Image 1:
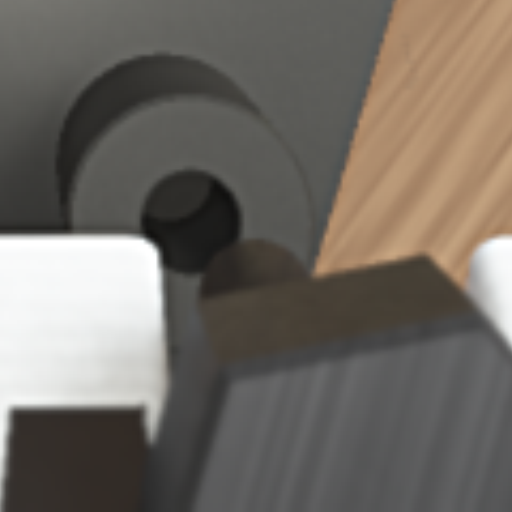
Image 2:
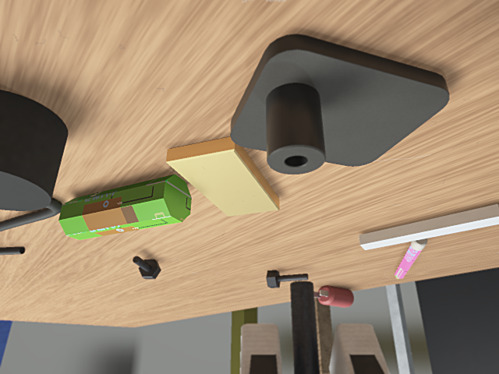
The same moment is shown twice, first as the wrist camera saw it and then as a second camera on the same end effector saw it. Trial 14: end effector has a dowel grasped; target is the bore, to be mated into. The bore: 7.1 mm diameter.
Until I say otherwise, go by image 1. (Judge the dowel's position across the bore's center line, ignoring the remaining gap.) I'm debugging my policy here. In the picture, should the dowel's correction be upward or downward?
Downward
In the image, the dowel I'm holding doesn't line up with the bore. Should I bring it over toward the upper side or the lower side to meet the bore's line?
lower
